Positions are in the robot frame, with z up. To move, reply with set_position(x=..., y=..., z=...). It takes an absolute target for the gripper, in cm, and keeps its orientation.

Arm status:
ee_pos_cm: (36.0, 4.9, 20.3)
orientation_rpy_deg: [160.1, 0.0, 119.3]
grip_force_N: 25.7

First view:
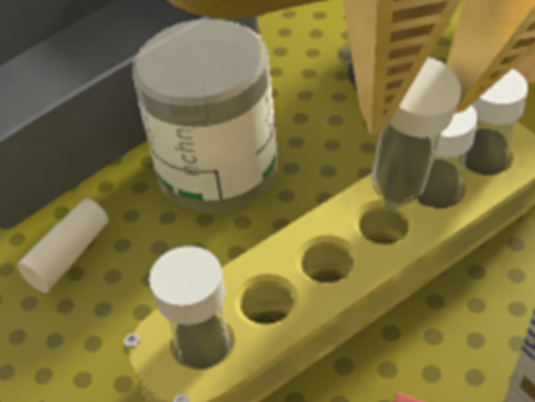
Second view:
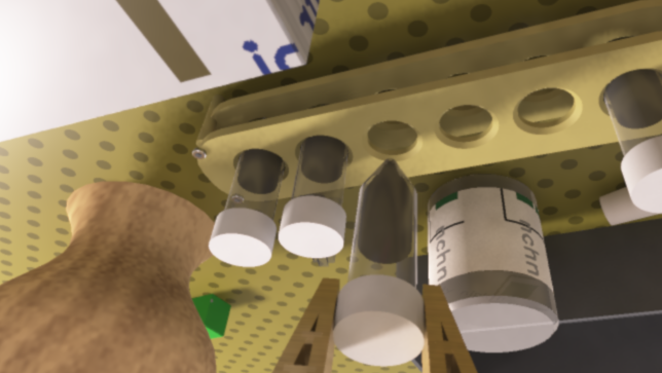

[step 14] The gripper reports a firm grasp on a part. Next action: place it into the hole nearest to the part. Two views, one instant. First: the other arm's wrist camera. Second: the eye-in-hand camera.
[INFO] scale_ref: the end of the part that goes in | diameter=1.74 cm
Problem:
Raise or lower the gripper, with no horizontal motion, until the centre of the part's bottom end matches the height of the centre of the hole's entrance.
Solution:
set_position(x=36.0, y=4.9, z=18.9)
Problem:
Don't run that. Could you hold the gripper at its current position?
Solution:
set_position(x=36.0, y=4.9, z=20.3)
